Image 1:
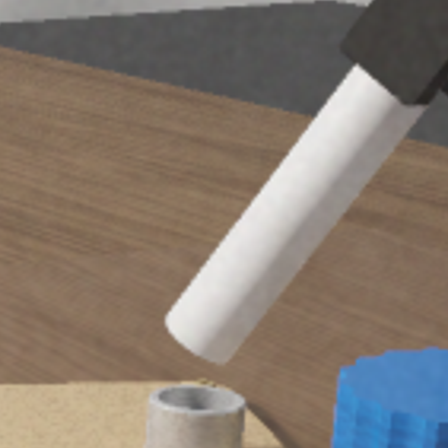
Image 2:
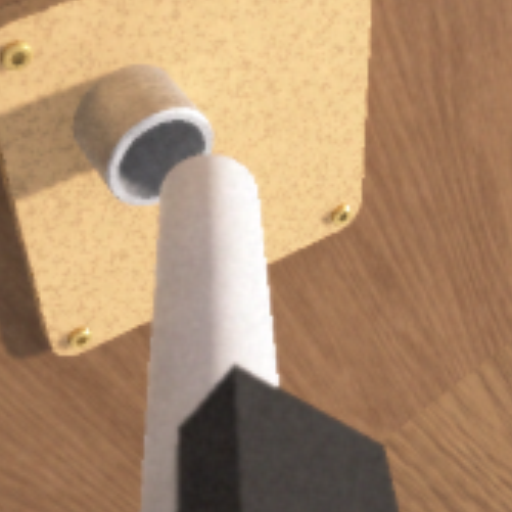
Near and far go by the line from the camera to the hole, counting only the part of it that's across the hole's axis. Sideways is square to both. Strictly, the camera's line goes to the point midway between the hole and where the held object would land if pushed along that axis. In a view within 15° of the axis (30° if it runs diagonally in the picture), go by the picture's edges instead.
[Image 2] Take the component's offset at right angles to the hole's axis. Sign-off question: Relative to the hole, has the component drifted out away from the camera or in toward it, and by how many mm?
In toward the camera, 1.2 mm

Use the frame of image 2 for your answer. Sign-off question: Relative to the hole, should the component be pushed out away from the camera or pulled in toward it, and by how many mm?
Out away from the camera, 1.2 mm

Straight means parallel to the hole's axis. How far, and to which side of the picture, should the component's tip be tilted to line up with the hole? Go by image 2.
17° to the left

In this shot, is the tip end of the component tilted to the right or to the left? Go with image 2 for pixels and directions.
It's tilted to the right.

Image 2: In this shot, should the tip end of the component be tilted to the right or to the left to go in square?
It should be tilted to the left.

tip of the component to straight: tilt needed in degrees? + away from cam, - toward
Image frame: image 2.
-27°

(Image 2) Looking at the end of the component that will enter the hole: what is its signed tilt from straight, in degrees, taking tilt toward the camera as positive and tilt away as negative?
-27°

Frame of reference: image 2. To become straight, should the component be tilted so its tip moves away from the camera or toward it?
It should be tilted so its tip moves toward the camera.

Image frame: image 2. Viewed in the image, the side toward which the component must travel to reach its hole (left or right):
Left

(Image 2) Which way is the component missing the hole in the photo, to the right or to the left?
It's missing it to the right.

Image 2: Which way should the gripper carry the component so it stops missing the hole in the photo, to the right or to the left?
It should carry it to the left.
